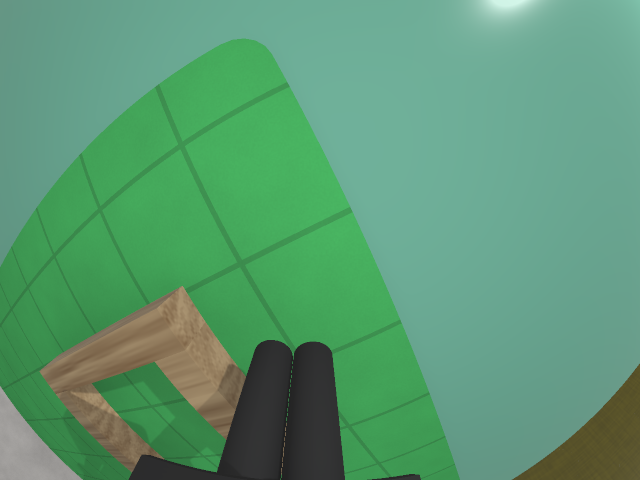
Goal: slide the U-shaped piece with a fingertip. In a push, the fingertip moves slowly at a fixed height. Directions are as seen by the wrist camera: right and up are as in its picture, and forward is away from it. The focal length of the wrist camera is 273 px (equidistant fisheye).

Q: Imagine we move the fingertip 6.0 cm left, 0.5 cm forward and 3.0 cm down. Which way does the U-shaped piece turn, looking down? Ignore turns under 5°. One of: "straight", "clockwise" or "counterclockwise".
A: straight

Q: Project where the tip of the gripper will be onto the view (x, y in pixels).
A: [162, 398]

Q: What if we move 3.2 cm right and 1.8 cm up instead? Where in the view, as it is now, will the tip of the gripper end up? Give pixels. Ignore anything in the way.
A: [390, 304]

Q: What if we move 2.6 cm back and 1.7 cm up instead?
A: [281, 334]
